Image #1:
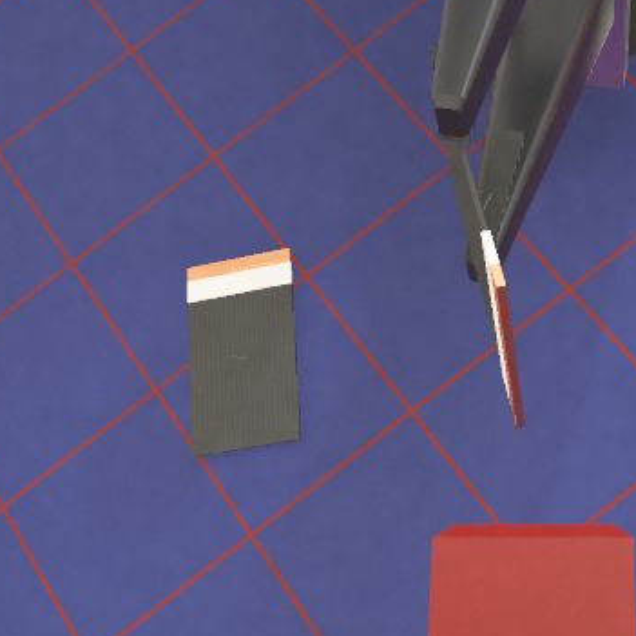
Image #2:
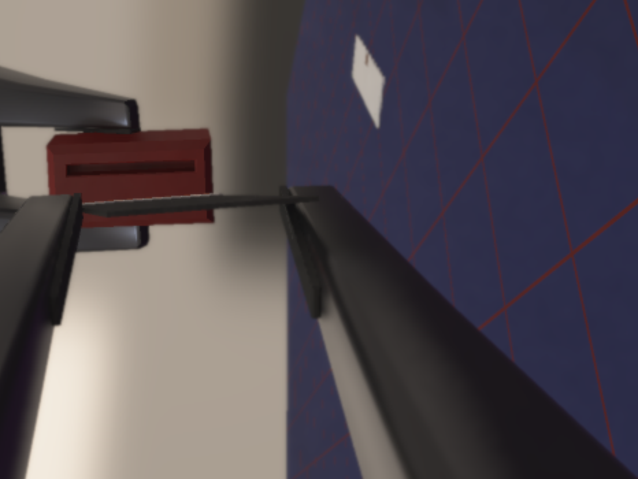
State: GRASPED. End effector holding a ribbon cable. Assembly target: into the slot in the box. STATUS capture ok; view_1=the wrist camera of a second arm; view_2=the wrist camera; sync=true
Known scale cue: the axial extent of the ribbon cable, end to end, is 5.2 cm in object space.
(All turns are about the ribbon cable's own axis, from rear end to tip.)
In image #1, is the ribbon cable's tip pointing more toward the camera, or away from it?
Toward
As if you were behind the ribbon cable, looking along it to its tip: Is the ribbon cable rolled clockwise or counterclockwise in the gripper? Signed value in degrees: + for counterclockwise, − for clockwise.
2
